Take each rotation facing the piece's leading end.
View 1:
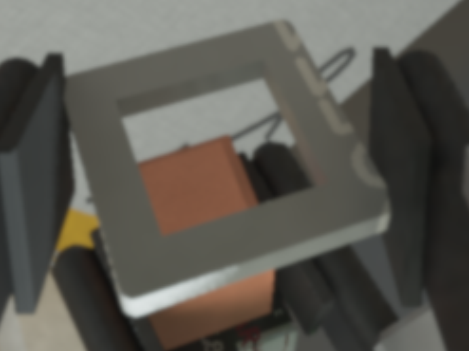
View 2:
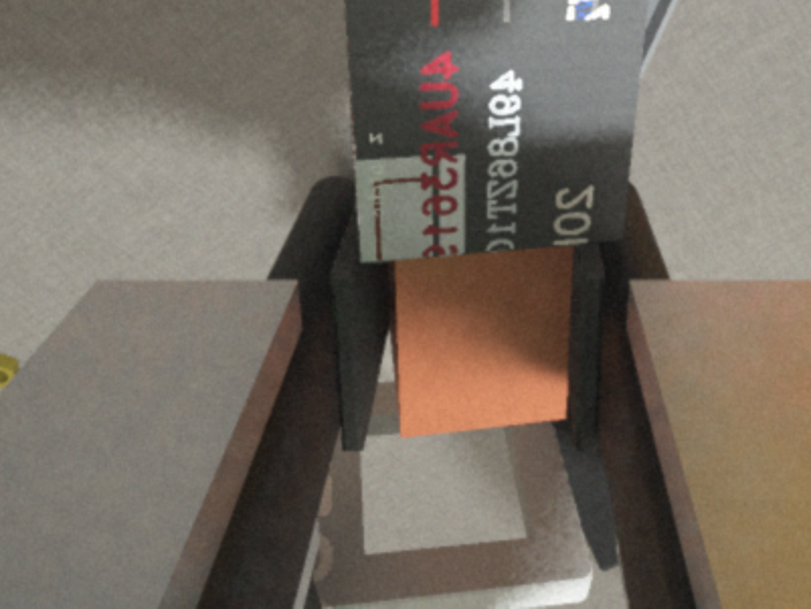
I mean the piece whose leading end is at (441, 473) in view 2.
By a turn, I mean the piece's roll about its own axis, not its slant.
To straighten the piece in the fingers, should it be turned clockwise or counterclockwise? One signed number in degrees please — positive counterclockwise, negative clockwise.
20
